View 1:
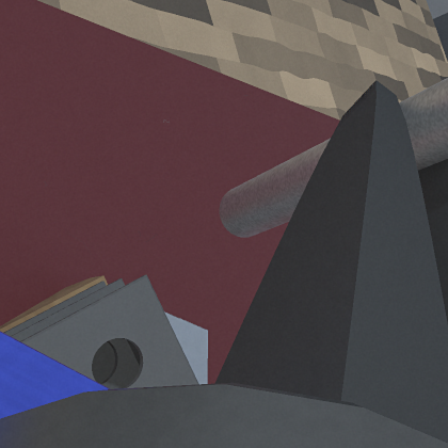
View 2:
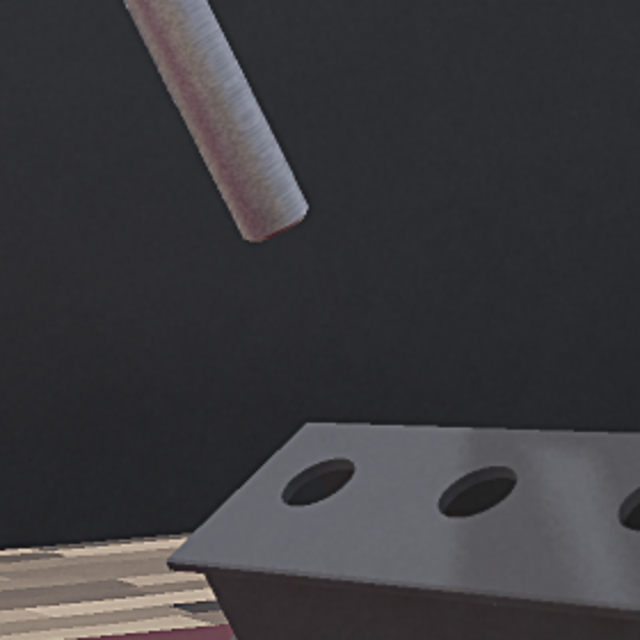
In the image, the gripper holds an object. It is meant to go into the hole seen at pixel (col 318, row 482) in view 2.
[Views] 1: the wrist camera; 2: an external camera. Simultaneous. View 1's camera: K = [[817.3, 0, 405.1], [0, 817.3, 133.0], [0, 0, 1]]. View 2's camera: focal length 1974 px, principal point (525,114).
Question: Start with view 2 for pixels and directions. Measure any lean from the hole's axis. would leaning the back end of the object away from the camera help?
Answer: no
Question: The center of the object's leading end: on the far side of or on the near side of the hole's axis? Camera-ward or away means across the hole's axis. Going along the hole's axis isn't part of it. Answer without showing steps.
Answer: Far side
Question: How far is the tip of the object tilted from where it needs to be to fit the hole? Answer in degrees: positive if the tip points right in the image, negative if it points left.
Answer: +2°
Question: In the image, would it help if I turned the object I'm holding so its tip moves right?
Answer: No
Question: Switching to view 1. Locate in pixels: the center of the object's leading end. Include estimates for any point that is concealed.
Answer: (241,212)
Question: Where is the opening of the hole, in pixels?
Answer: (117,364)
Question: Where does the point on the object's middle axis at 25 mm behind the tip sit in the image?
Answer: (303,184)
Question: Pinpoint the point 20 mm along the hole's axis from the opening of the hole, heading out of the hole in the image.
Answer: (154,367)
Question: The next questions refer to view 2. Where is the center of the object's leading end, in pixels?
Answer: (277,226)
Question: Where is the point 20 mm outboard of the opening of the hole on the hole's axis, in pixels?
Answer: (258,354)
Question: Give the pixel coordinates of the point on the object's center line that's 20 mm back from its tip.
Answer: (216,102)
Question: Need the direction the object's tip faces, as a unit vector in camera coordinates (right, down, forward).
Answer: [0.40, 0.88, 0.26]
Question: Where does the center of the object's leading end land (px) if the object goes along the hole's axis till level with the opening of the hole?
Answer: (340,364)
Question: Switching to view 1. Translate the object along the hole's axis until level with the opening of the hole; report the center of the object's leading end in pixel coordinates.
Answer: (193,224)
